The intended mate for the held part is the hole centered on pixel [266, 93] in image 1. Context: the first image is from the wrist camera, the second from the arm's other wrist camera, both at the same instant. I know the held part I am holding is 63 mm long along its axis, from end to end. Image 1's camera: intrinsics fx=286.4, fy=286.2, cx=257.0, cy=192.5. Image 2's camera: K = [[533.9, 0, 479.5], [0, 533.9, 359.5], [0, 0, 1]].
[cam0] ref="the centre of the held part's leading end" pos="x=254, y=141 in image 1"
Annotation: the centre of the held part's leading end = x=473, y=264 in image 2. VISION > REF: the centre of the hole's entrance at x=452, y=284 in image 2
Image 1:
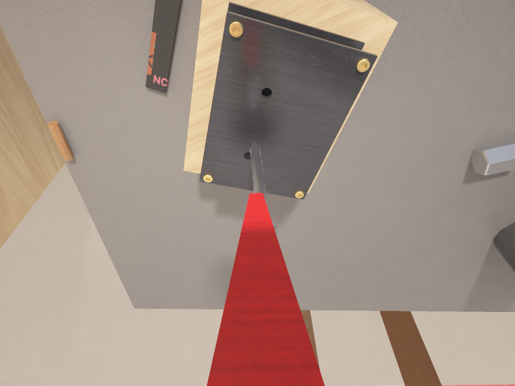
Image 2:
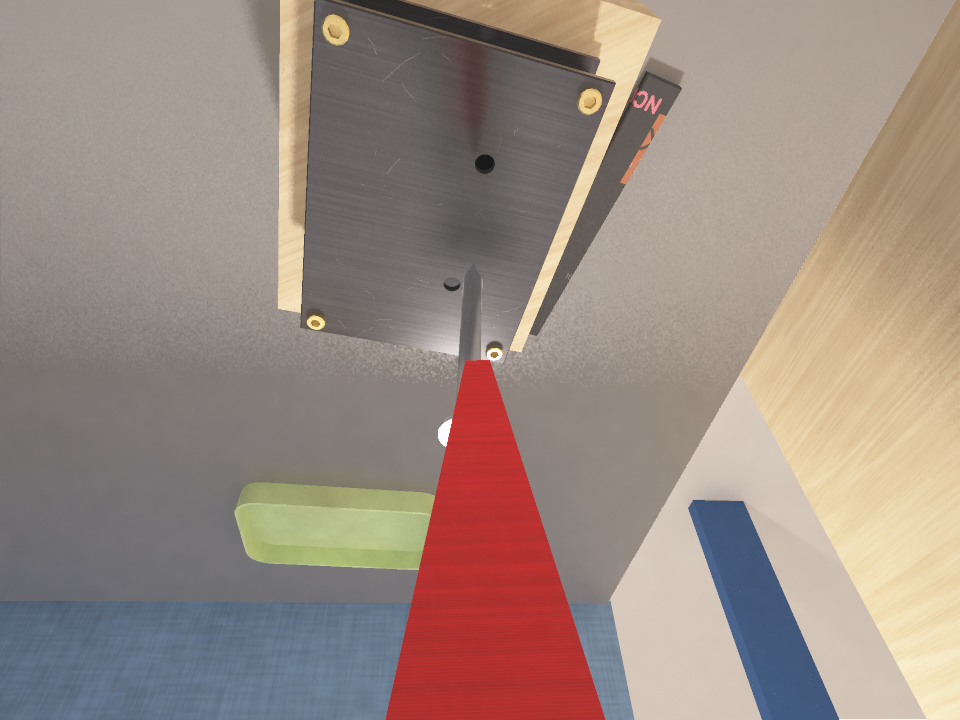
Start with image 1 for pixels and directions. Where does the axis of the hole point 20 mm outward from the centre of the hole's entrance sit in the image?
x=268, y=110
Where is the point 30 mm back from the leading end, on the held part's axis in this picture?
x=258, y=177
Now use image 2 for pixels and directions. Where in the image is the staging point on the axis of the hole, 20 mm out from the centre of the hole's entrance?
x=451, y=321
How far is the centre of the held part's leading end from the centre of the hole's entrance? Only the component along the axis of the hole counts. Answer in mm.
17.6 mm
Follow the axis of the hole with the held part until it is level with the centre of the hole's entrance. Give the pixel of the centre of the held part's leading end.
x=472, y=233
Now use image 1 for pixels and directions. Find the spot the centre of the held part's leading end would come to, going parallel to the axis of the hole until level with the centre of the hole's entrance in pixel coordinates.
x=253, y=125
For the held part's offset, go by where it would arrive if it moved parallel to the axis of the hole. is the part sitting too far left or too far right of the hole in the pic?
too far left
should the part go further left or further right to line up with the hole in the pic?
further right
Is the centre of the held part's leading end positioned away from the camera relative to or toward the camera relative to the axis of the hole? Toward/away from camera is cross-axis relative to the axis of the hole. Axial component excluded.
Away
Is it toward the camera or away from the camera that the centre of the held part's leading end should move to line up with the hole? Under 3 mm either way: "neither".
Toward
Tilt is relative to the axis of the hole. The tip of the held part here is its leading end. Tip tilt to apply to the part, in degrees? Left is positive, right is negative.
-2°
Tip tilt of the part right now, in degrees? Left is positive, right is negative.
+2°
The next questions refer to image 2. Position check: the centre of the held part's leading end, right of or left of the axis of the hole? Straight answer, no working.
Right
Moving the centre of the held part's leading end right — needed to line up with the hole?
No
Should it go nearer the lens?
No
